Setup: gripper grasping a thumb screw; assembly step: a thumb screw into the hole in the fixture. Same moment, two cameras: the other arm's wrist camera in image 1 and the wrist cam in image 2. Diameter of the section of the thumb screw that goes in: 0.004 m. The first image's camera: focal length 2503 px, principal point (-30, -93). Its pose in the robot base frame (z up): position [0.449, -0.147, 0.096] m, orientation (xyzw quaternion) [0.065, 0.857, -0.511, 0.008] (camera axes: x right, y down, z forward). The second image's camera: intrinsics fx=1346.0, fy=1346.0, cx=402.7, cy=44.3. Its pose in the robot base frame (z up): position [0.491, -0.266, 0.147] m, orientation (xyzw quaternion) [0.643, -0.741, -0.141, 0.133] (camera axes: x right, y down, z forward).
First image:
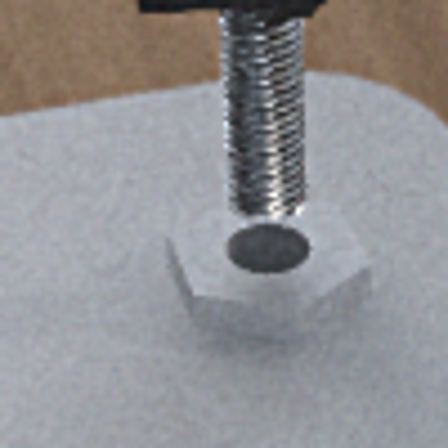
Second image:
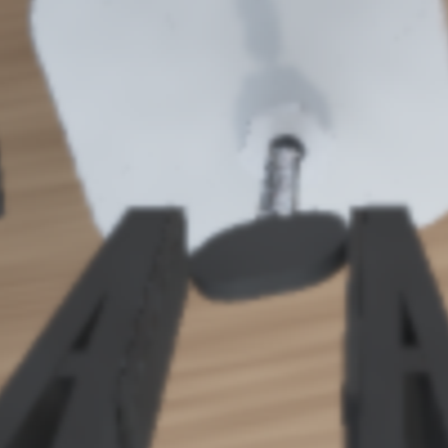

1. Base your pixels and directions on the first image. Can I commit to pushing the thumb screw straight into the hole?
Yes. It's lined up and straight, so slide it straight in.
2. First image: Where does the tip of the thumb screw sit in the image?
(266, 201)
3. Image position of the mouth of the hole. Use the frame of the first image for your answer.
(267, 248)
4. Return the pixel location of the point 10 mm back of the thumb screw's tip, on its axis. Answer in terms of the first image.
(261, 27)
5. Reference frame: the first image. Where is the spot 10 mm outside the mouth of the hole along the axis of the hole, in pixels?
(263, 78)
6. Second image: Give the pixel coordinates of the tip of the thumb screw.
(284, 165)
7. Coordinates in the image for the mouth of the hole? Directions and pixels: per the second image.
(286, 152)
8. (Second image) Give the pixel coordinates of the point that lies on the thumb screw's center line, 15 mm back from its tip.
(273, 240)
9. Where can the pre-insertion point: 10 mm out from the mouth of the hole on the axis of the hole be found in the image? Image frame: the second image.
(279, 198)
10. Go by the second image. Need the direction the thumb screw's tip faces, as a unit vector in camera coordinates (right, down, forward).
[-0.02, -0.38, 0.92]
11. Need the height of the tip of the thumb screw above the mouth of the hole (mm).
2.9
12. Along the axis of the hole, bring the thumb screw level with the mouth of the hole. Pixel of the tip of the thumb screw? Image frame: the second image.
(286, 152)
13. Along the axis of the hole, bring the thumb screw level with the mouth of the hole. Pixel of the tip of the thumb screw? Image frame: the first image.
(267, 248)
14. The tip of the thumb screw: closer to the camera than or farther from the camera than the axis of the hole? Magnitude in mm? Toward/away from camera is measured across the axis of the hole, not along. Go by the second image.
0.0 mm
